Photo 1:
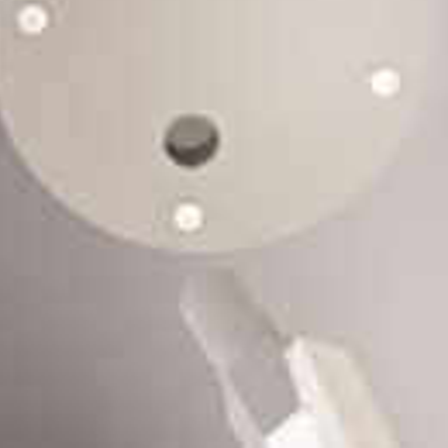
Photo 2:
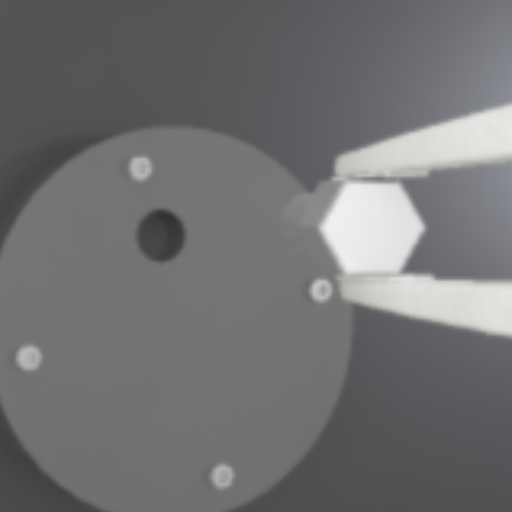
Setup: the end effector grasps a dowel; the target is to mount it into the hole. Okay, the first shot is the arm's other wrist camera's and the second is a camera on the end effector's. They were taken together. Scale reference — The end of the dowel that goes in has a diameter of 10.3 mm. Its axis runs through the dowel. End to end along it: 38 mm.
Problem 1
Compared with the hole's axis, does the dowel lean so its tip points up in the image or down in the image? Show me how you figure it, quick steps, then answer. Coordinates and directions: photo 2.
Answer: Tip at (311, 223)
30 mm back along its center line: (358, 226)
If it were straight, that would be at (406, 219)
The difference has a component of 5.7 px down in the image
At about 6.93 px/mm, that's 5.7 / 6.93 = 0.8 mm
Its rear end leans asin(0.8 / 30) = 2° that way, so its tip points up in the image
=> up

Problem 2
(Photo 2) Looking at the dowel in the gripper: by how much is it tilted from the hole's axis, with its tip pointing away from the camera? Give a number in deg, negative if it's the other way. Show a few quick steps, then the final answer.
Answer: Tip at (311, 223)
30 mm back along its center line: (358, 226)
If it were straight, that would be at (406, 219)
The difference has a component of 45.5 px towards the camera
At about 6.04 px/mm, that's 45.5 / 6.04 = 7.5 mm
Its rear end leans asin(7.5 / 30) = 14° that way, so its tip points away from the camera
=> 14

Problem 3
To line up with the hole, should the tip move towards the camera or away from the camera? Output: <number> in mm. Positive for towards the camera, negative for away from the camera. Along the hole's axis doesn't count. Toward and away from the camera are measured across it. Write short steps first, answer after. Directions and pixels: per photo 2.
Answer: Photo 2: tip at (311, 223), hole at (161, 235)
Photo 1: tip at (214, 299), hole at (191, 141)
Let g be the gap along the axis, d the offset away from photo 2's camera, and s the offset downward in photo 2
s ≈ -1.0 mm
In photo 2 it looks 25.0 mm out along the axis: 0.36 g + 0.93 d = 25.0
In photo 1 it looks 23.0 mm out along the axis: 0.36 g - 0.51 d - 0.78 s = 23.0
Solving: g = 64.5 mm, d = 1.9 mm
=> 1.9
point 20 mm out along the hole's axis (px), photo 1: (201, 181)
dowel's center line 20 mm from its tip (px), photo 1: (266, 373)
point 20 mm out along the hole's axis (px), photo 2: (197, 234)
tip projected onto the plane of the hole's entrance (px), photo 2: (168, 230)
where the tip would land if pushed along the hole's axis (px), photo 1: (180, 143)

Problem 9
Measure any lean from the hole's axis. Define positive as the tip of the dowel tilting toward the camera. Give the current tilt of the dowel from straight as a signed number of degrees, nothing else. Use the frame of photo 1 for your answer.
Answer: 7

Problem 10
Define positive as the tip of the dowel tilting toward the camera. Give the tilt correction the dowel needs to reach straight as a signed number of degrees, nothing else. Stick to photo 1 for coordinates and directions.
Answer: -7
